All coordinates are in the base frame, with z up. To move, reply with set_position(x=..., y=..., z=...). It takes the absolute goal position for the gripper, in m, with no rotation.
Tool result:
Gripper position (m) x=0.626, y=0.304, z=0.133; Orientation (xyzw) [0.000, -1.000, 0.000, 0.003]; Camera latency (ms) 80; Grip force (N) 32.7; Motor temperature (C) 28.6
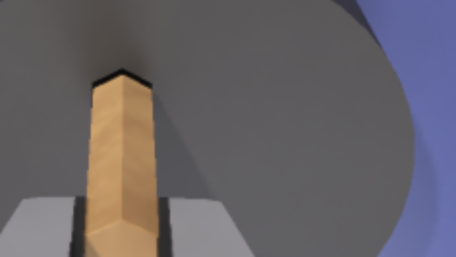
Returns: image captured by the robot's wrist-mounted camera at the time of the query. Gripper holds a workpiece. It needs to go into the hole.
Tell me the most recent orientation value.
[0.000, -1.000, 0.000, 0.003]
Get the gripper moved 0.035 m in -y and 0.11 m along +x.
set_position(x=0.736, y=0.269, z=0.133)
